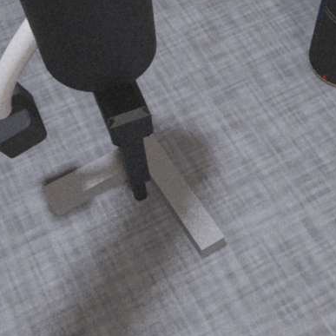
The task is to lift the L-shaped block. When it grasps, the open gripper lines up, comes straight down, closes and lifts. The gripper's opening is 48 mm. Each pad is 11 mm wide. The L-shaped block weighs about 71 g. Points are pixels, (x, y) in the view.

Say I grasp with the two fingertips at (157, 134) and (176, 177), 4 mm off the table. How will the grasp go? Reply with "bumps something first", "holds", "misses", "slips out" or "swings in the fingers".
bumps something first
